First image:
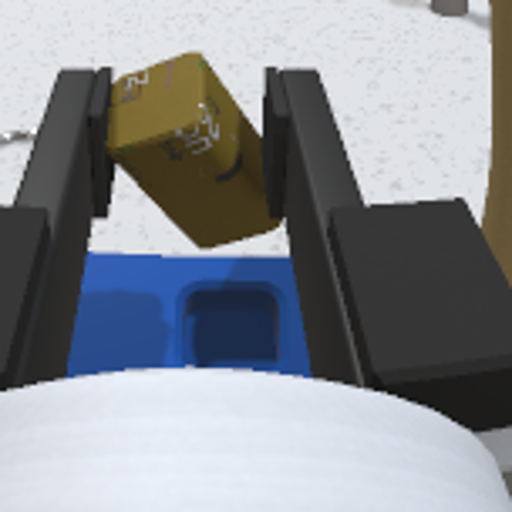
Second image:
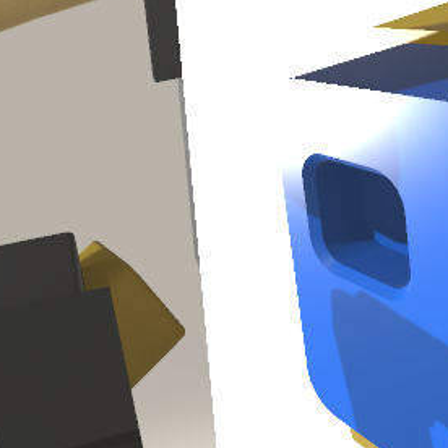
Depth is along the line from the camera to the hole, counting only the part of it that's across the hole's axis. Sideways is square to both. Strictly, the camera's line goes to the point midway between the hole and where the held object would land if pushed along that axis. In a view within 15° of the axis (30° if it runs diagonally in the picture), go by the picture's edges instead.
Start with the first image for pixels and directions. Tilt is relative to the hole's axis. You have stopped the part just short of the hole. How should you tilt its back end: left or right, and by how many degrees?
Right, 27°
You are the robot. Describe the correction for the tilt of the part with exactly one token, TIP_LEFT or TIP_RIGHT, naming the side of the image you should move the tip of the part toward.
TIP_LEFT
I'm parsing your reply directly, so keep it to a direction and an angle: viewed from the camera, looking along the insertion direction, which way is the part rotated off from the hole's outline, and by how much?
counterclockwise 2°
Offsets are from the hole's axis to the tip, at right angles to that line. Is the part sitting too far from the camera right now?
Yes
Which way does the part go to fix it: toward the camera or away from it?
Toward the camera, 8.5 mm.
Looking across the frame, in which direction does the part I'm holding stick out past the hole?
To the left.
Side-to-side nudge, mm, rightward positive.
1.0 mm
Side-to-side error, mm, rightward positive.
-1.0 mm
